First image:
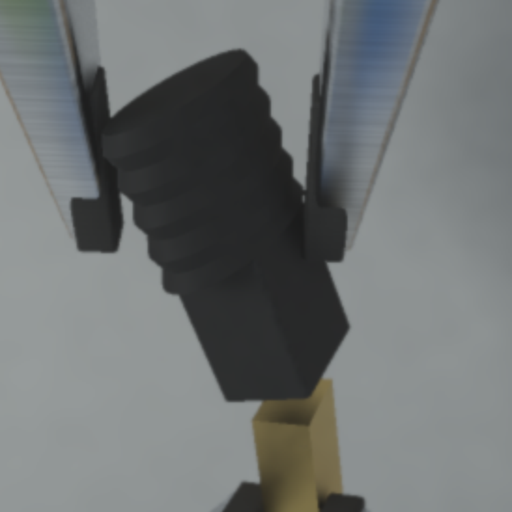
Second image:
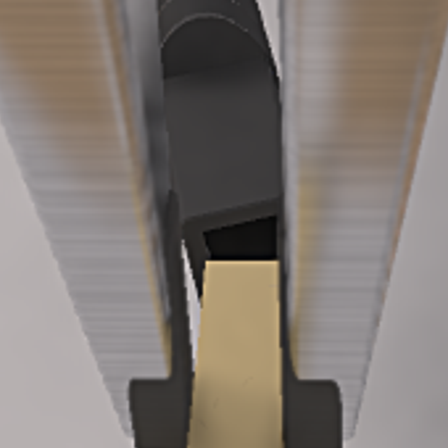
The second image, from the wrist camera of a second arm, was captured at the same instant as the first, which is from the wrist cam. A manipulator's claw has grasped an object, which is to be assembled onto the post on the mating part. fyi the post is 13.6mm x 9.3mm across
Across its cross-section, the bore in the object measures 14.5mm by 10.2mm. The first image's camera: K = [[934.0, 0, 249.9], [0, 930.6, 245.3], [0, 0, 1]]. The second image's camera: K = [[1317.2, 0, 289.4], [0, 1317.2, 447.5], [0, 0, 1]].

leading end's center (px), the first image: (289, 363)
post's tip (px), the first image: (292, 399)
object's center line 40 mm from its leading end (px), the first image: (195, 132)
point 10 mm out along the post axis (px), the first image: (286, 344)
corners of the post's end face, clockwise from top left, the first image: (278, 374), (332, 379), (309, 426), (251, 420)
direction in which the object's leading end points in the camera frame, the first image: [0.35, 0.86, 0.36]
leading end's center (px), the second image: (254, 262)
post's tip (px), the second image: (249, 303)
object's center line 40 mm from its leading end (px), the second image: (200, 45)
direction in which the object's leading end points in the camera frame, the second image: [0.20, 0.82, -0.54]
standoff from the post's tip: 6.6 mm
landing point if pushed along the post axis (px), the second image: (251, 302)
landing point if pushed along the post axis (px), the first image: (293, 399)
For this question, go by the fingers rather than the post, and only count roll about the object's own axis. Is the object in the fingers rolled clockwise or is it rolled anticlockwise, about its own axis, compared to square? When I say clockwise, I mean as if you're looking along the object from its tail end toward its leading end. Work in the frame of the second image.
clockwise
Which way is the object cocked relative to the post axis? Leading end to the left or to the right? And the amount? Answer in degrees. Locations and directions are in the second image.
right, 13°
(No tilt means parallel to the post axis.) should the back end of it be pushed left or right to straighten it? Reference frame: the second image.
right
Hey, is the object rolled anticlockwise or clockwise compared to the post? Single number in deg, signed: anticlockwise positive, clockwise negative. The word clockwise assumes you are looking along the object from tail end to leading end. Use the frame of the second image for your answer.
-6
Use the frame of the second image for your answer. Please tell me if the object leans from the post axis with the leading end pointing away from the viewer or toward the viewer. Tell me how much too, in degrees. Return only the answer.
away, 3°
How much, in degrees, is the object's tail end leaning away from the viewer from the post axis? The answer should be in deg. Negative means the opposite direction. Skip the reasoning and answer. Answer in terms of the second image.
-3
